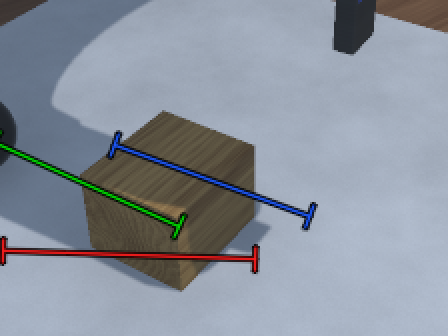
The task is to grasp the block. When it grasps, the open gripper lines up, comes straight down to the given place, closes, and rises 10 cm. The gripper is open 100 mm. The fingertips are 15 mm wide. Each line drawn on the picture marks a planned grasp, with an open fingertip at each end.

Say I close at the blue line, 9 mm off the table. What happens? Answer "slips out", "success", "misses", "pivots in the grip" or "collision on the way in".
success
